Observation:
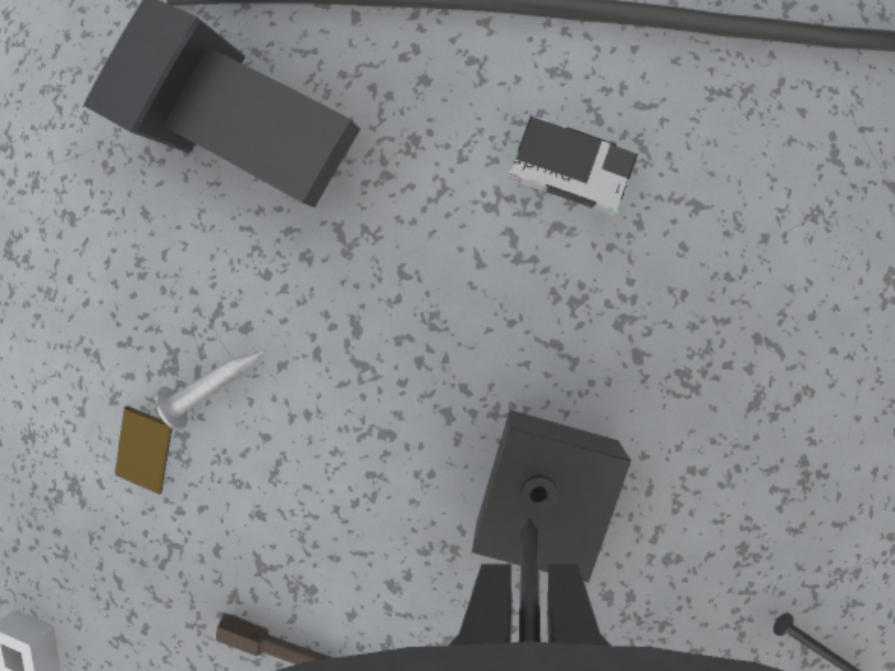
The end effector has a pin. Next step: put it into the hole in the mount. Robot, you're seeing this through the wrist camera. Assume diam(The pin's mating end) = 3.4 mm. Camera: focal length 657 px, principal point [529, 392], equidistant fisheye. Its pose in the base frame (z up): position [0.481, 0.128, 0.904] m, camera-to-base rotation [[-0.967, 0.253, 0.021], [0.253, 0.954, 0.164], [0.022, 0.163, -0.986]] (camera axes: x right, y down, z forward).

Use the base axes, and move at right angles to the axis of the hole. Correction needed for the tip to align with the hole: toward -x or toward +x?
-x
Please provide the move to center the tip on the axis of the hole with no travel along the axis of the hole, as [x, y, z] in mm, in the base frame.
[-2.7, 0.0, 0.0]
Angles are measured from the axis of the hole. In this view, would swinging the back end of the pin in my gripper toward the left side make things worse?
Yes
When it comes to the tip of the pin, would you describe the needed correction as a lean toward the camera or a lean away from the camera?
Away
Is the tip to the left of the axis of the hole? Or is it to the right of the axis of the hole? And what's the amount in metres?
0.003 m left
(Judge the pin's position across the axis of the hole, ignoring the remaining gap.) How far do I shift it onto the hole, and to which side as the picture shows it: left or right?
3 mm to the right
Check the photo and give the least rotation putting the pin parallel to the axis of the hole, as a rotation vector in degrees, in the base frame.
[7, -3, 0]
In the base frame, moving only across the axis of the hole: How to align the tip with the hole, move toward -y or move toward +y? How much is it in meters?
0.000 m
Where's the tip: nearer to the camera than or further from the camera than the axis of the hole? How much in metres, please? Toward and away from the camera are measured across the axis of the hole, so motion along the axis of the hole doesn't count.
0.000 m
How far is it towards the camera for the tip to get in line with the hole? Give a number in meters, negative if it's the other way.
0.000
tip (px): [529, 520]
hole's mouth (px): [539, 495]
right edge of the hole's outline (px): [547, 494]
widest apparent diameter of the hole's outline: 16 px
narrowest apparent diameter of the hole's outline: 15 px
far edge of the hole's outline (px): [540, 502]
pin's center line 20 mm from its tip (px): [529, 571]
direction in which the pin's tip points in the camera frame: [0.00, -0.30, 0.96]
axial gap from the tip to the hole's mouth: 0.014 m
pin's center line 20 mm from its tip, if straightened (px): [532, 558]
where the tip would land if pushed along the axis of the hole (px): [528, 498]
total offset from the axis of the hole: 0.003 m
